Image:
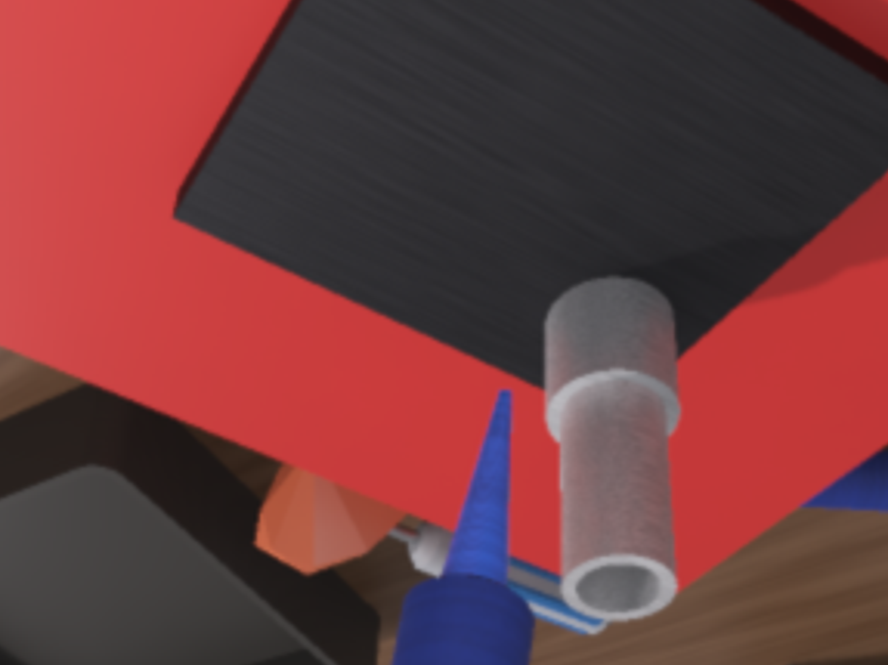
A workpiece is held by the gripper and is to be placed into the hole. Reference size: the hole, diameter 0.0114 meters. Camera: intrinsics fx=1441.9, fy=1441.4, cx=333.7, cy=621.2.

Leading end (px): x=505, y=393
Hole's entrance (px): x=618, y=588
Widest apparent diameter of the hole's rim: 86 px
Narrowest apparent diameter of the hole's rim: 48 px
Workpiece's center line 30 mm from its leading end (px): x=469, y=609
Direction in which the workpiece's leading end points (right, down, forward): [0.19, -0.82, 0.54]
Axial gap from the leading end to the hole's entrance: 0 mm
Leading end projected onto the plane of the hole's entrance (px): x=505, y=392

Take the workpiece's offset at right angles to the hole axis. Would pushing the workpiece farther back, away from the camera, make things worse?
No
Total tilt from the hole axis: 6.2 deg
